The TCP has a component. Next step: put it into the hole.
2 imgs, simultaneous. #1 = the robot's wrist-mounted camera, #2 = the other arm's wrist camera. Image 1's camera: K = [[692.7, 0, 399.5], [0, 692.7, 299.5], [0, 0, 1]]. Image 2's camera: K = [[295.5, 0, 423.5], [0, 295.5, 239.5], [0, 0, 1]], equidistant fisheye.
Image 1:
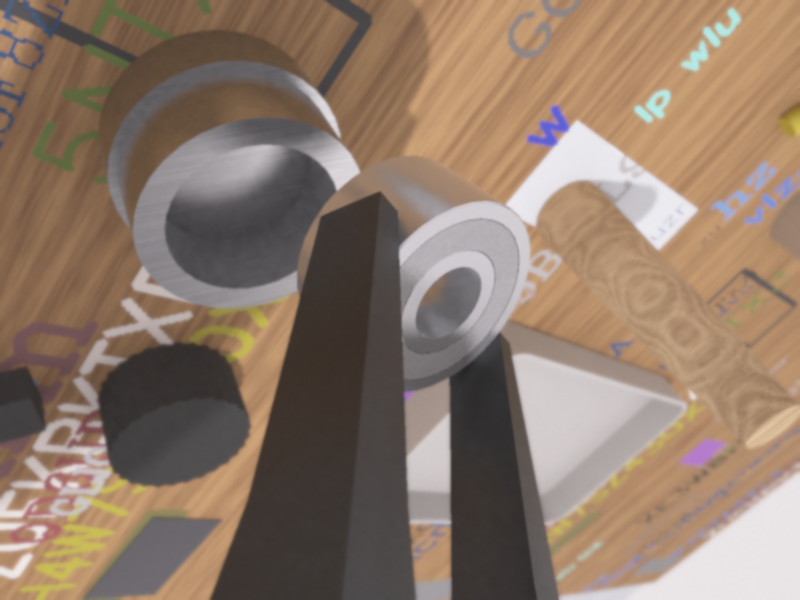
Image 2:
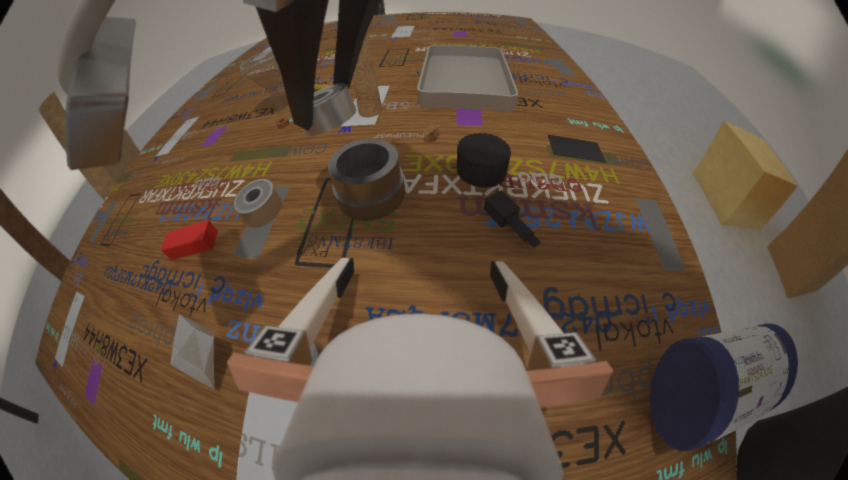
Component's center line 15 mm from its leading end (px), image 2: [321, 101]
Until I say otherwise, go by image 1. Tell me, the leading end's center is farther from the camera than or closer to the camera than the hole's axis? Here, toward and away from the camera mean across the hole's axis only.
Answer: Closer
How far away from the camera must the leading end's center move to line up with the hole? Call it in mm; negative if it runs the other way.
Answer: 4.0
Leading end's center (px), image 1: [386, 251]
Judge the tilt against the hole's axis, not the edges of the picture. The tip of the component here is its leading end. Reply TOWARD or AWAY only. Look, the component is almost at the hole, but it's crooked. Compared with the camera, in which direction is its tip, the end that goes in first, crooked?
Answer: AWAY
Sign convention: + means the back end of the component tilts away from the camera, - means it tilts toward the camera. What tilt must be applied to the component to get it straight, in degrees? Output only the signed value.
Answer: +2.3
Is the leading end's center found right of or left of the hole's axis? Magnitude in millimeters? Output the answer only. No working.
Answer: Right, 20.1 mm
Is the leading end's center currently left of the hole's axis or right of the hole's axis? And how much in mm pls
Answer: Right, 20.1 mm
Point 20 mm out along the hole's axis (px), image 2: [356, 136]
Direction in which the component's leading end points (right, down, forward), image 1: [-0.58, -0.52, 0.62]
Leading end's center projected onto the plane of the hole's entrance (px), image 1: [331, 165]
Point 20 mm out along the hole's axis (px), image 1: [284, 282]
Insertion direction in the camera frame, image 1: [-0.41, -0.67, 0.62]
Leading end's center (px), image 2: [330, 120]
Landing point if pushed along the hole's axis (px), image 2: [340, 153]
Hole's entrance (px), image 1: [256, 222]
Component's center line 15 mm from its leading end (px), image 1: [435, 292]
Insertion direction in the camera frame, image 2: [0.04, 0.57, 0.82]
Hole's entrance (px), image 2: [362, 159]
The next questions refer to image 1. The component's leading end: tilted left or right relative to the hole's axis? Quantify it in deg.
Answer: Left, 13.0 deg
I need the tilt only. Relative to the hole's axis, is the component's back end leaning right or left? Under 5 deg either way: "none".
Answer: Right
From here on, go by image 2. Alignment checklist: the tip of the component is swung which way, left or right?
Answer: right
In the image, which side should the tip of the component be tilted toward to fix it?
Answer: Left
